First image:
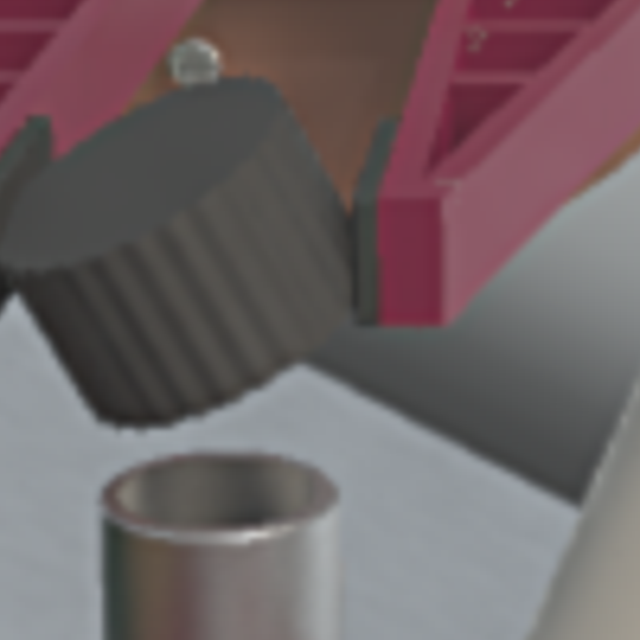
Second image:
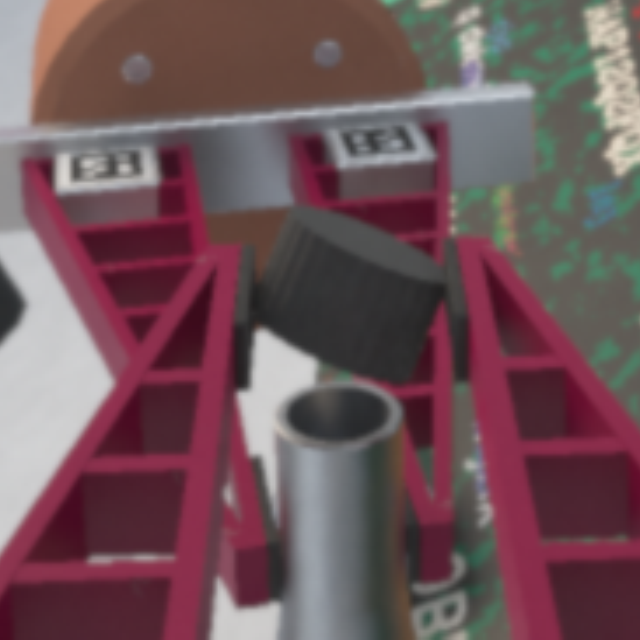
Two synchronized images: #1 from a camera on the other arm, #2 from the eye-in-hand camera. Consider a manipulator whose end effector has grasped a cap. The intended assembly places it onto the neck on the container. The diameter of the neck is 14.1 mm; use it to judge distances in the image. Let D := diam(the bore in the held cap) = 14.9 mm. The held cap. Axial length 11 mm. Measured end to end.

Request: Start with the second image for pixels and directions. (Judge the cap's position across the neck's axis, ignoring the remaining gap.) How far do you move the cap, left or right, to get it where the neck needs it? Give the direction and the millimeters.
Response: 0.7 mm right
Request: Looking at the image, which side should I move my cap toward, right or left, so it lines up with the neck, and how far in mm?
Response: Right, 0.7 mm
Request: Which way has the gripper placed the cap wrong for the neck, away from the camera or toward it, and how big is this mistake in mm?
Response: Toward the camera, 1.7 mm.
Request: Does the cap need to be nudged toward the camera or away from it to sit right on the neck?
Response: Away from it
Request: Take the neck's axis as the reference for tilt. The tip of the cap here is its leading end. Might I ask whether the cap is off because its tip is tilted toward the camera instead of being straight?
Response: Yes
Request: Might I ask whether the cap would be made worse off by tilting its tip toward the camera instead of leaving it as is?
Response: Yes
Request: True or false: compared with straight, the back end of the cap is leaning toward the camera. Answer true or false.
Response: false
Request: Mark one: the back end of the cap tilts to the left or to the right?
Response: right
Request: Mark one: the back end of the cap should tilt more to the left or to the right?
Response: left
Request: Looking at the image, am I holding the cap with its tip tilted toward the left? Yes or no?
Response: Yes
